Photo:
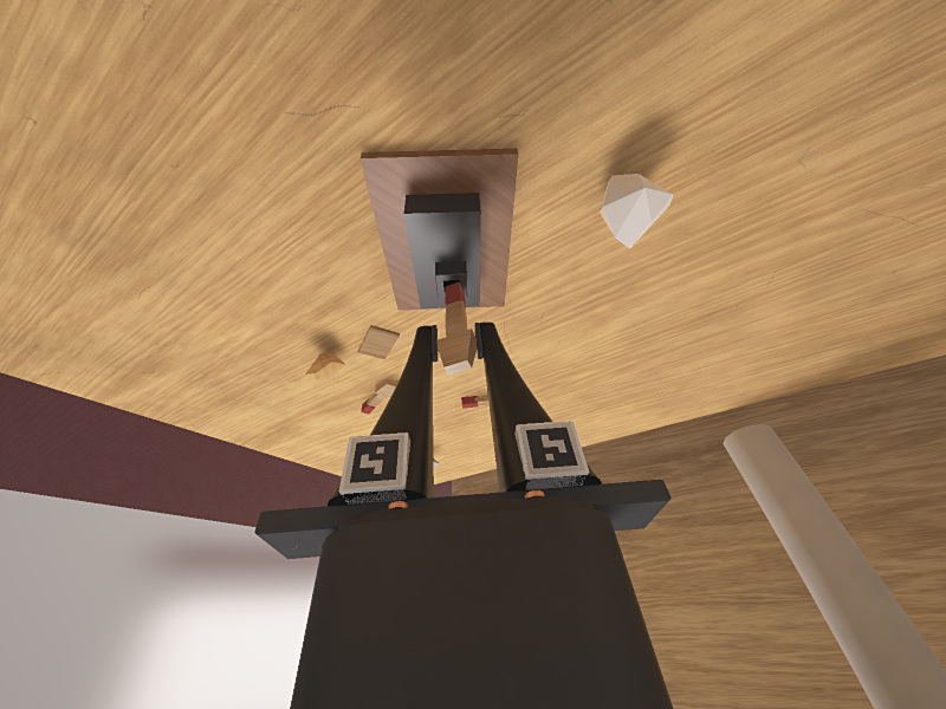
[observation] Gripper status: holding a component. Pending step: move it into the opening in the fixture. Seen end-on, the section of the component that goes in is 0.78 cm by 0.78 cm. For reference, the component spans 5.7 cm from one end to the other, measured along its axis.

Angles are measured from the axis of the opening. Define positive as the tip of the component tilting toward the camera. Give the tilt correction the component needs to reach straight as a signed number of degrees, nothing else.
11
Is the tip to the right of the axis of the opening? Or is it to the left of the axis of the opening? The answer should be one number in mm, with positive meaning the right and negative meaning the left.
1.6
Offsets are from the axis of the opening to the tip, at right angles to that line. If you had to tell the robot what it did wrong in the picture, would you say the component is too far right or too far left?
I'd say it's too far right.
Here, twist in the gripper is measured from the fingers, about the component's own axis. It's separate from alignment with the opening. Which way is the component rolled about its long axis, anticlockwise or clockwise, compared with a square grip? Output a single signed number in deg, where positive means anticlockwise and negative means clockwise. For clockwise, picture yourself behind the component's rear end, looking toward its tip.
19
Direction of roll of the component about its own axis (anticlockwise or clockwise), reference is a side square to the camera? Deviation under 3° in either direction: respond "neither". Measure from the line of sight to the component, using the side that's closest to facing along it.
anticlockwise
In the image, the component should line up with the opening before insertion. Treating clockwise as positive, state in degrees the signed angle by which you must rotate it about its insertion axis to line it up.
+20°
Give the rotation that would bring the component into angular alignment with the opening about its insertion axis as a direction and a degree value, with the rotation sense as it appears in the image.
clockwise 20 deg
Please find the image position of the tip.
(455, 290)
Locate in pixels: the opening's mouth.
(451, 286)
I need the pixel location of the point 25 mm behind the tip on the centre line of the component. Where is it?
(456, 319)
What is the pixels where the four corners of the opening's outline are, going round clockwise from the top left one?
(443, 280), (459, 279), (460, 292), (444, 292)
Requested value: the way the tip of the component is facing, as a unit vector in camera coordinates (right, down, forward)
[-0.06, -0.68, 0.73]
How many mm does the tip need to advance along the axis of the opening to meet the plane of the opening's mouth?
1.0 mm
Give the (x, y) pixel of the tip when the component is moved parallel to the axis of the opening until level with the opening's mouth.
(454, 288)
